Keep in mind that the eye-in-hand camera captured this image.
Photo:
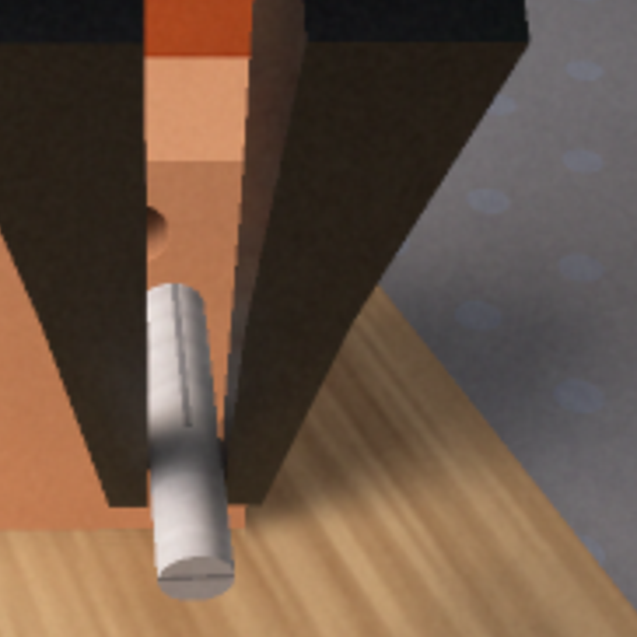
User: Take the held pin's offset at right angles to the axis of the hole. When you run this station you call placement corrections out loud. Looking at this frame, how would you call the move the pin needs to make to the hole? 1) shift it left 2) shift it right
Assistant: 1

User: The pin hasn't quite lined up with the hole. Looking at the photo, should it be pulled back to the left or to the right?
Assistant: It should be pulled back to the left.

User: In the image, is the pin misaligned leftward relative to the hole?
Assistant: No

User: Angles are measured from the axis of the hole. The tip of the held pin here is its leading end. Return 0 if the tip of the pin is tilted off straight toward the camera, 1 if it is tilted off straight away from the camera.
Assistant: 0

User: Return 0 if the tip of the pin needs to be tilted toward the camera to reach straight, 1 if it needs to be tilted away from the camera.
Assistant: 1

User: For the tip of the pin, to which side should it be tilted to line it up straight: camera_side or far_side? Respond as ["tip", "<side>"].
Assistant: ["tip", "far_side"]

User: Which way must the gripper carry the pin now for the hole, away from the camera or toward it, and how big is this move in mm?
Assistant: Toward the camera, 3 mm.

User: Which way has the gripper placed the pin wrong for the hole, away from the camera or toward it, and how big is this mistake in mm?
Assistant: Away from the camera, 3 mm.

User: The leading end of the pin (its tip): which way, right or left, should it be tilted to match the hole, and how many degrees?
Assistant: Right, 3°
